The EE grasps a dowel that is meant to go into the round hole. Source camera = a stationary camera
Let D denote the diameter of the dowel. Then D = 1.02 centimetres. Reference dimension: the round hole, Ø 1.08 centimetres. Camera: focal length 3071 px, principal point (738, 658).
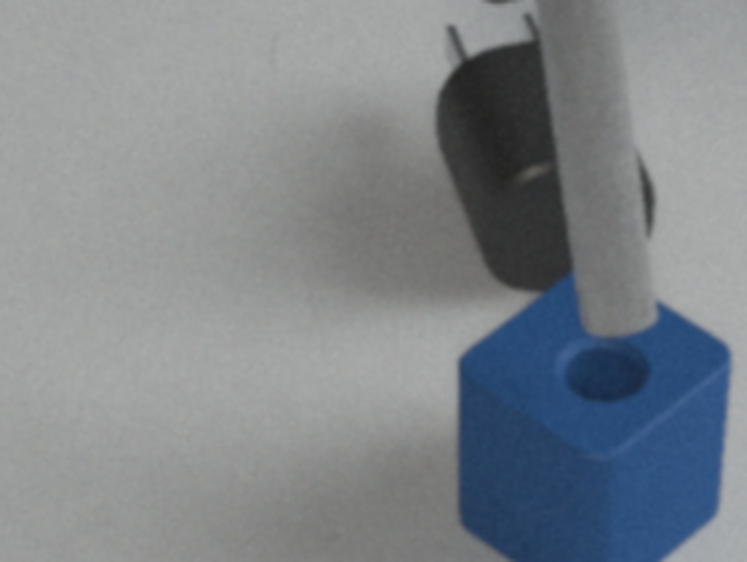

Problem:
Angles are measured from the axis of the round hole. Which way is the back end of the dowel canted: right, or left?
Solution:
It's canted left.

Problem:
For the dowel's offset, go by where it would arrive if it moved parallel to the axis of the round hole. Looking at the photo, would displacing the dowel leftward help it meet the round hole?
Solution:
Yes

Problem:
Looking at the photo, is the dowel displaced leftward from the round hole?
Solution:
No

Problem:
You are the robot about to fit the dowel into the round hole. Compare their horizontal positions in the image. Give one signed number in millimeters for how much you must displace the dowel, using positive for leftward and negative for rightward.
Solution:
+2.0 mm

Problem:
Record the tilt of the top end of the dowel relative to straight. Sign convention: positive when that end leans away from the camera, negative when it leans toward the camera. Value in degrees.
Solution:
19°

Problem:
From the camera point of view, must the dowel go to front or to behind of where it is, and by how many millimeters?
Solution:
To behind, 4.4 mm
